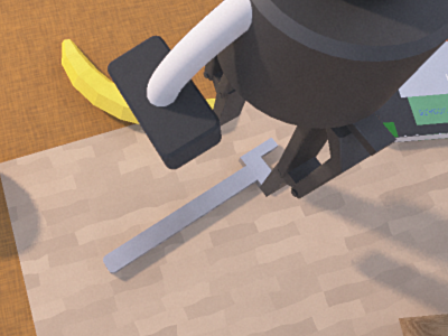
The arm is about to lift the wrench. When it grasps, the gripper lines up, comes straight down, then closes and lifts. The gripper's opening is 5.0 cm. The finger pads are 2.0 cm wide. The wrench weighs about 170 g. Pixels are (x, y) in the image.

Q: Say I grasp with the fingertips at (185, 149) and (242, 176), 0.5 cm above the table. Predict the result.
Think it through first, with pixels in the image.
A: Way in: a finger hits the wrench at (257, 168).
Answer: A finger hits the wrench on the way in.
